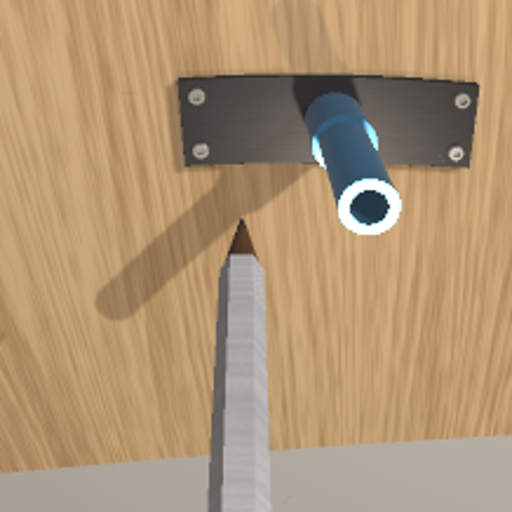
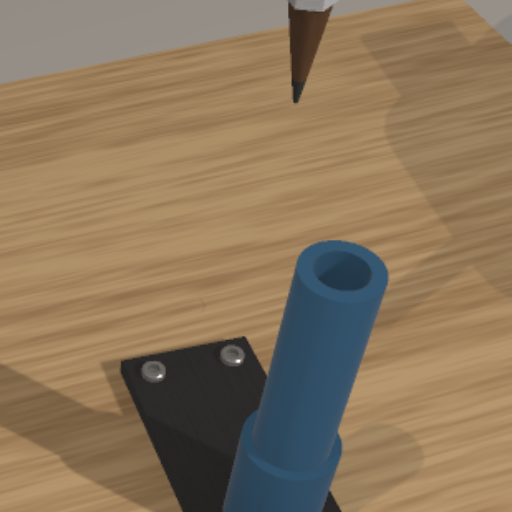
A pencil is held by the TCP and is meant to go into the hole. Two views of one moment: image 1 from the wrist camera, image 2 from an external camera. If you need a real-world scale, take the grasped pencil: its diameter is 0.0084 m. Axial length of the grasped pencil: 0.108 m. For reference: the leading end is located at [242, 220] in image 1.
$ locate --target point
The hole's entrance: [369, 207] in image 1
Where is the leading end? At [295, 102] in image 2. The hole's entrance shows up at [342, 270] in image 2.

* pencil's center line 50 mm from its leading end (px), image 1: [240, 378]
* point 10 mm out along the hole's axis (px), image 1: [376, 226]
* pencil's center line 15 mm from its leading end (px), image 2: [307, 23]
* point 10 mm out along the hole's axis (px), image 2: [356, 223]
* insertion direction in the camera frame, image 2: [0.00, 0.65, 0.76]
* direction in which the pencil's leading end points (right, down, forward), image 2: [0.06, 0.65, 0.76]
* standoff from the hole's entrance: 11.4 mm
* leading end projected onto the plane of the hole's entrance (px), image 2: [283, 156]
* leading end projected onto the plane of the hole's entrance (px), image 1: [241, 198]

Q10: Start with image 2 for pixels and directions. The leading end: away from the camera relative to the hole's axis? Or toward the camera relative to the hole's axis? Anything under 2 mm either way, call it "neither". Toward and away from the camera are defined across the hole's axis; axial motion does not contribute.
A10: away

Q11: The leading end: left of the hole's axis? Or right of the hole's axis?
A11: left

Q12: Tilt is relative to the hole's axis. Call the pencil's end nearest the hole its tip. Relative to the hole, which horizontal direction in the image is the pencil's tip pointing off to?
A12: Right

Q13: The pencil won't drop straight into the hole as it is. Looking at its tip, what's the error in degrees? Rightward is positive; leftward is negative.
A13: +3°

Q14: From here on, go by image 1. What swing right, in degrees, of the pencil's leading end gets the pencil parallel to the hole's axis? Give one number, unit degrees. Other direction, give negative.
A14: -1
